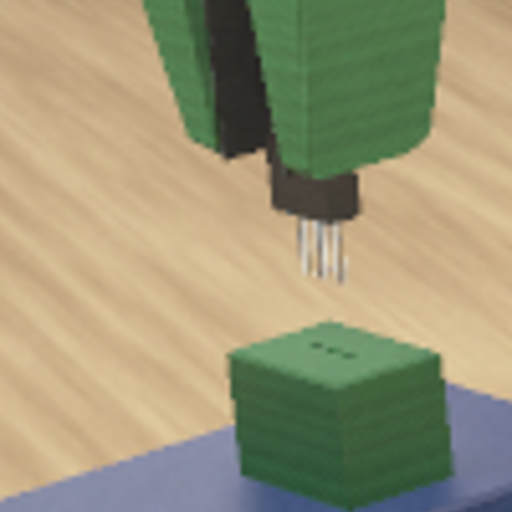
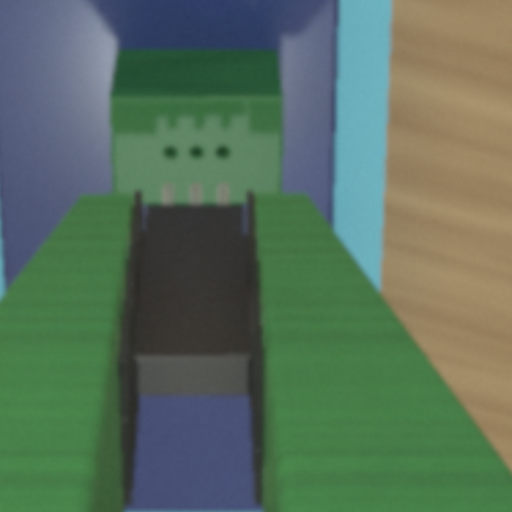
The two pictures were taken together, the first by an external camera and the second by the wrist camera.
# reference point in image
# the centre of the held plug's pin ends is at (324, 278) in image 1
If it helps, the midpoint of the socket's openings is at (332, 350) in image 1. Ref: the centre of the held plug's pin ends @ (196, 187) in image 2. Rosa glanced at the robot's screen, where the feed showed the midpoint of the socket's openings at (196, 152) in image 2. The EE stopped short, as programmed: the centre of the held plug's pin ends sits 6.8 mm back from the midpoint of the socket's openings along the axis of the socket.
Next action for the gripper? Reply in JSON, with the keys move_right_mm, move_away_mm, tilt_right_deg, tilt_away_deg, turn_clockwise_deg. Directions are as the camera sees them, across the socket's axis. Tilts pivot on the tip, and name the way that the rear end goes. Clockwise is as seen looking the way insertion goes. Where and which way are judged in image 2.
{"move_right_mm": 0.0, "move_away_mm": 0.0, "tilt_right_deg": 0, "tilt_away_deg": 0, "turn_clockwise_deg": 0}
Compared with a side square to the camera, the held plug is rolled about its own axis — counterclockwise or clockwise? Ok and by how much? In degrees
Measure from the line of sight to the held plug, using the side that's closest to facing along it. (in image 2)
2 deg counterclockwise
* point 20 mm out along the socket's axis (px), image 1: (308, 136)
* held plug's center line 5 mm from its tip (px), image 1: (318, 224)
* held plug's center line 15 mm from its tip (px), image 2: (194, 275)
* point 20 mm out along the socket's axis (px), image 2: (194, 263)
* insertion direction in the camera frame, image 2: [0.01, -0.34, 0.94]
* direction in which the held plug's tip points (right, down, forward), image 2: [0.01, -0.34, 0.94]
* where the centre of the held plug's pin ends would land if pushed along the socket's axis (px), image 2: (196, 152)
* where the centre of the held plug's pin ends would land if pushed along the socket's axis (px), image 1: (332, 350)
